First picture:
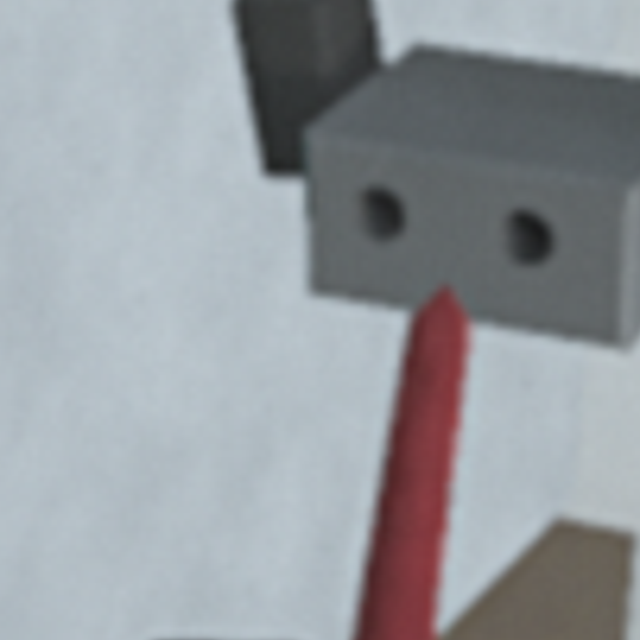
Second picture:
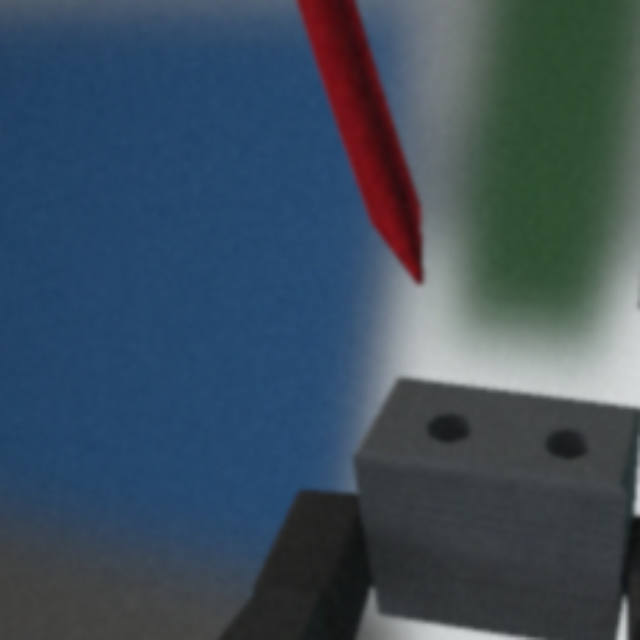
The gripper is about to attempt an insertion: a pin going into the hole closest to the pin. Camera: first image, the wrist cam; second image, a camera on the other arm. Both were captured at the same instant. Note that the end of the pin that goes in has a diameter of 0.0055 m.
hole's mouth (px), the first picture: (525, 238)
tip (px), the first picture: (446, 287)
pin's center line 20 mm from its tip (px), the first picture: (427, 406)
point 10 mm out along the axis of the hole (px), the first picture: (488, 281)
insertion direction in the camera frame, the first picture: [0.22, -0.45, 0.87]
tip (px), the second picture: (420, 284)
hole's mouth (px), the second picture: (450, 427)
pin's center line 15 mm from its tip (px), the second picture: (375, 153)
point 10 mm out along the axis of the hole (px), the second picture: (446, 359)
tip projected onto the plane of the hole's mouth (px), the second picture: (431, 452)
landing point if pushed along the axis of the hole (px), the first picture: (535, 189)
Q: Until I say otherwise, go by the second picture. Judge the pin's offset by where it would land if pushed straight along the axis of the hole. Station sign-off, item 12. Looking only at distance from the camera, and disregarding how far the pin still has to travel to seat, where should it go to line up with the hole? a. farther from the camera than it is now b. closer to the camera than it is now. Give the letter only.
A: a
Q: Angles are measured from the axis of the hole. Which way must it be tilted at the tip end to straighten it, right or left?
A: left
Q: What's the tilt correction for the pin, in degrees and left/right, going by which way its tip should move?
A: 16° left
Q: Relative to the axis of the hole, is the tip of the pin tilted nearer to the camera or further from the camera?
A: nearer
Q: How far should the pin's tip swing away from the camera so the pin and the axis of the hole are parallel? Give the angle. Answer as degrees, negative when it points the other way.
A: +7
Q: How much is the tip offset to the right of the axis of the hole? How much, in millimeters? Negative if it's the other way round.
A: -2
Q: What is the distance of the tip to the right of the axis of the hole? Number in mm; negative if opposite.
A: -2
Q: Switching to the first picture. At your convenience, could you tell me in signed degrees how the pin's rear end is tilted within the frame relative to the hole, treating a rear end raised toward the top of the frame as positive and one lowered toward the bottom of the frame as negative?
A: -2°
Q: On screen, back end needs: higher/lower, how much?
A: Higher, 2°
